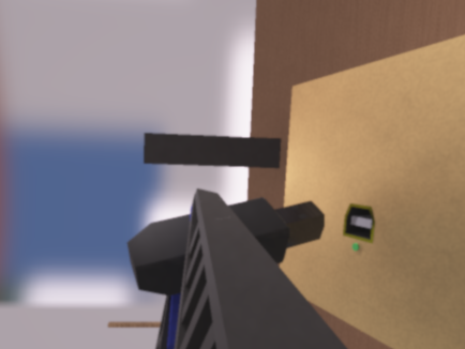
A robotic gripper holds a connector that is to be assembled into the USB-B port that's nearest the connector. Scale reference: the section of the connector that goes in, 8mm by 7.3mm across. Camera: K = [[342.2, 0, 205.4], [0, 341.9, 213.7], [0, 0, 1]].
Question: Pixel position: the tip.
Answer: (315, 218)
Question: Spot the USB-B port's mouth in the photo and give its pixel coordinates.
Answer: (358, 222)
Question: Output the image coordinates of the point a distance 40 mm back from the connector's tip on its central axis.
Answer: (161, 258)
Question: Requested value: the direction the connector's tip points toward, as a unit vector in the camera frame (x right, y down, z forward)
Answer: [0.93, -0.22, 0.29]
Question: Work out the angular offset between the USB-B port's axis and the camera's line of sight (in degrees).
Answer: 43°
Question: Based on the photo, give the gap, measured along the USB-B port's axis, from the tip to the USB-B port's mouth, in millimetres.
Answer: 12 mm
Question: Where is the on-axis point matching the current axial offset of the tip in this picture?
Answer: (322, 223)
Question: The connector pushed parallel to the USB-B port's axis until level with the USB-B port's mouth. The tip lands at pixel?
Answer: (350, 216)
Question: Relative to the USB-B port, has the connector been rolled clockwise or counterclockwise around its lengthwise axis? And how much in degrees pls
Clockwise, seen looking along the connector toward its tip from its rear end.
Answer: clockwise, 30°
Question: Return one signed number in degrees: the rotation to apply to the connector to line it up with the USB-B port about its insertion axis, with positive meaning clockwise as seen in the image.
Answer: -30
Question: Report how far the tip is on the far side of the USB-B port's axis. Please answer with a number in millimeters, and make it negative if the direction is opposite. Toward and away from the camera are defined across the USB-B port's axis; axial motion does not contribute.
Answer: 3
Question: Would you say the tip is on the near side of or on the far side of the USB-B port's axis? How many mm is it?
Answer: far side, 3 mm
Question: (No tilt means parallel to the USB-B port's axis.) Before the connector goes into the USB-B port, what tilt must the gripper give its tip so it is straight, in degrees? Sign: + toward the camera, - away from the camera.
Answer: -7°
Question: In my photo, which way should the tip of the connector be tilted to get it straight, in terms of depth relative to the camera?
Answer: Away from the camera
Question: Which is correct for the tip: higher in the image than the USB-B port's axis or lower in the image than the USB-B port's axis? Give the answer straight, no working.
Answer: higher
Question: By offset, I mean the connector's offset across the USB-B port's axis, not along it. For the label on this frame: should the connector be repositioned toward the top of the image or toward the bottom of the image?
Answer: Bottom
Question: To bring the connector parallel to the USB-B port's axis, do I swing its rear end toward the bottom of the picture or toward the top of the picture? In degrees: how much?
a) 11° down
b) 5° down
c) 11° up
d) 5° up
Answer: c
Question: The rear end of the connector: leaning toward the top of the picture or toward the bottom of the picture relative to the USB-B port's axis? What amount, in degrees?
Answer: down, 11°
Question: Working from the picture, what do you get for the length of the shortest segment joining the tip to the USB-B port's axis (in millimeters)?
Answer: 3 mm
